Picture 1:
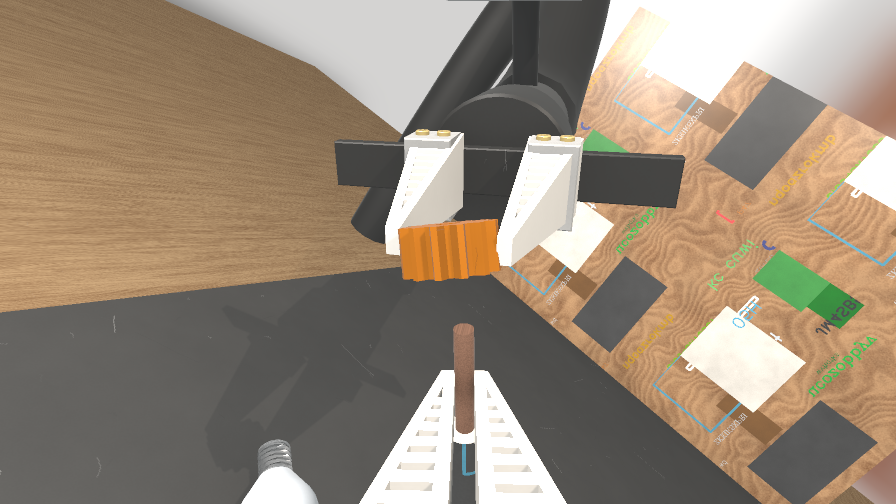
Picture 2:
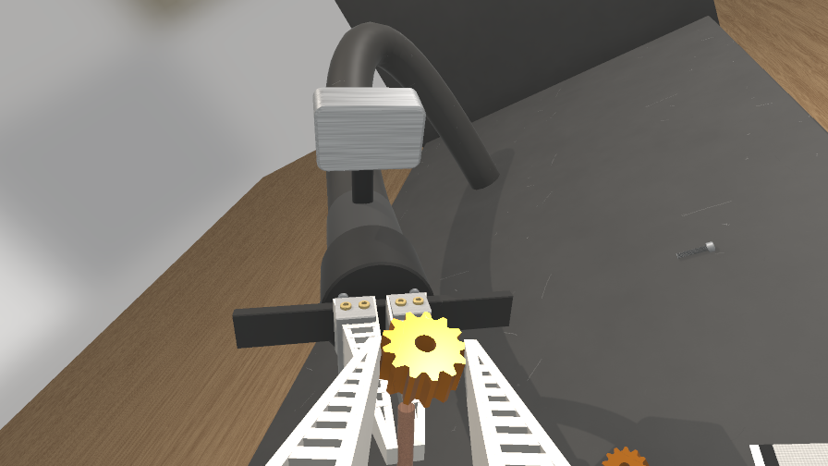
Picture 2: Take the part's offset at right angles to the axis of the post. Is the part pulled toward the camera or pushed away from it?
pulled
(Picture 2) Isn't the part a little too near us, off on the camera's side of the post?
Yes
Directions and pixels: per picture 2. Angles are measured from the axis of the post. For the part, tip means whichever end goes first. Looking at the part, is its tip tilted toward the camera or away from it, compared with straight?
away
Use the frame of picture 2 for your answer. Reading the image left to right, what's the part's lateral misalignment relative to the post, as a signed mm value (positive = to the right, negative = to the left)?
+3.2 mm
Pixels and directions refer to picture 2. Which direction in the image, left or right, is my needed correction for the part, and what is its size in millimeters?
Left, 3.2 mm
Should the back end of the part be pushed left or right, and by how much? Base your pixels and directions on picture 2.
Left, 8.3°
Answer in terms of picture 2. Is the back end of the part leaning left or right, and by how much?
Right, 8.3°
